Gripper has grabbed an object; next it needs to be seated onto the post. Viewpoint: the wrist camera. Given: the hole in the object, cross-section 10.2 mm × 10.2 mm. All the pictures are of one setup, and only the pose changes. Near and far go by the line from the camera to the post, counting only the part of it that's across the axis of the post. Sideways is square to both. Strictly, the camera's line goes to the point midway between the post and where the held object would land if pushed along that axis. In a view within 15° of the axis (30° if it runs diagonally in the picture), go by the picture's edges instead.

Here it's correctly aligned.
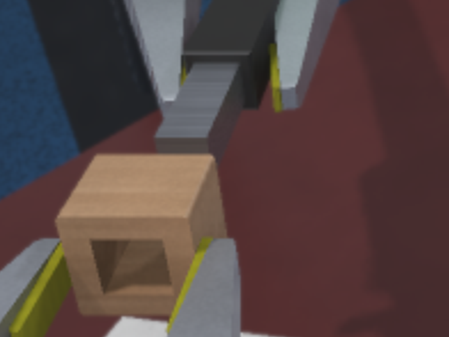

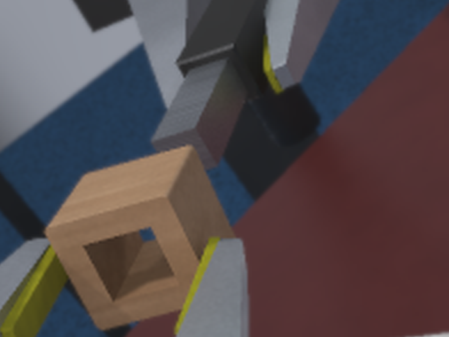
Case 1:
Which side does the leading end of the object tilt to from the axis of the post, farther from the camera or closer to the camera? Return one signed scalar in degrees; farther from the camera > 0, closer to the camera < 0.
6.5

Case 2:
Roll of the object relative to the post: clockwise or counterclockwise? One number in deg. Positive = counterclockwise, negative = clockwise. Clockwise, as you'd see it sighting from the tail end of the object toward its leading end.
-3.6

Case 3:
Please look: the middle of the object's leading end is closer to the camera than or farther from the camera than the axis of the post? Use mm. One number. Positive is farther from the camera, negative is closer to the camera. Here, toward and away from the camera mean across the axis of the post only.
-2.8

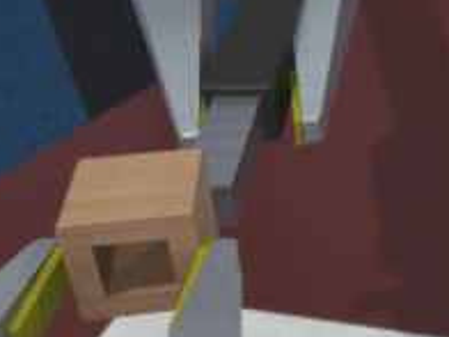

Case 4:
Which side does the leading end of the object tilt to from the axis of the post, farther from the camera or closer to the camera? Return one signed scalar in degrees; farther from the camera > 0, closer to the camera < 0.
3.8

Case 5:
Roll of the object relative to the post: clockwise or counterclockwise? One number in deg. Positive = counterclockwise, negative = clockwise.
0.0

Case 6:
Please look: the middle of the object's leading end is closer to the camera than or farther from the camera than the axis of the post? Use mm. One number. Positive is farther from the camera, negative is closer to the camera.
-1.6

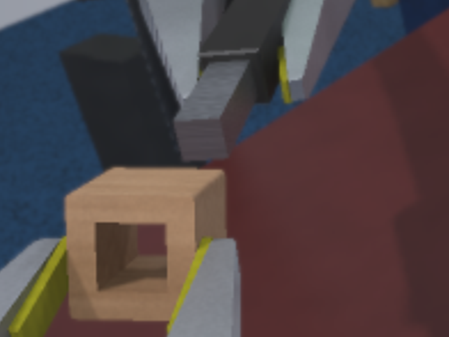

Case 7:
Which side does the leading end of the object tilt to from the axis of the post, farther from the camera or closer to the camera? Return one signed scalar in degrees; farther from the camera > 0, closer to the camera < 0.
14.7

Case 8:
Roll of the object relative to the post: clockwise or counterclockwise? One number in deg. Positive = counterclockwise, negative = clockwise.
-4.7

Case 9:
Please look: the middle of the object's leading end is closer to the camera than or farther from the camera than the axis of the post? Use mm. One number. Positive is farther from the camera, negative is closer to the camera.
-1.5
